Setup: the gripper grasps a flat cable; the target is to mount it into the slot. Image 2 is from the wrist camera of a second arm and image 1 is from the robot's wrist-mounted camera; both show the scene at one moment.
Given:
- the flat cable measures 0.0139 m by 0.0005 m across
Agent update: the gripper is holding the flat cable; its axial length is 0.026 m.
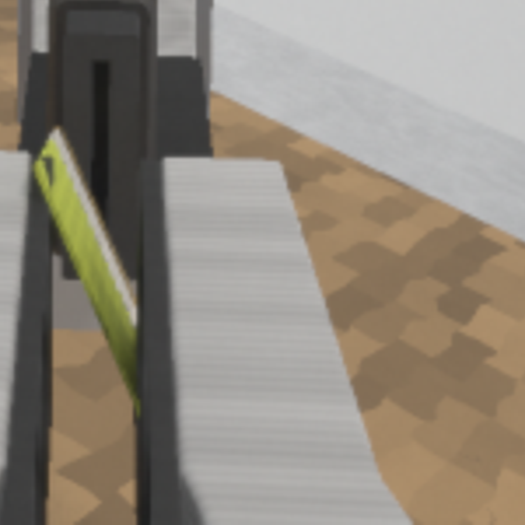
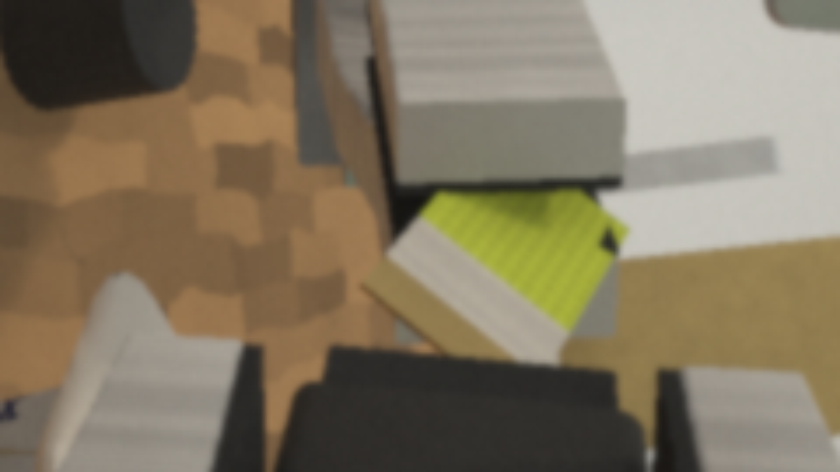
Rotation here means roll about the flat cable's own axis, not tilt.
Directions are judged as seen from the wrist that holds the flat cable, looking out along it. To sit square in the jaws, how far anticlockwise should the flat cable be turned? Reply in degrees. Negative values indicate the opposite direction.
-26
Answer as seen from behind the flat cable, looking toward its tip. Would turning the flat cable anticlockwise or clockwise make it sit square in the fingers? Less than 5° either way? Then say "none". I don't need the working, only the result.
Clockwise
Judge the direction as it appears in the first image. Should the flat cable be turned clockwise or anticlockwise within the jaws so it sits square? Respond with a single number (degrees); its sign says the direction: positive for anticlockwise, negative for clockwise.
-26
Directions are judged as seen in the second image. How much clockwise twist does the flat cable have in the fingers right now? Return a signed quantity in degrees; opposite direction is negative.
26
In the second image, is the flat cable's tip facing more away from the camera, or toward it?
Toward
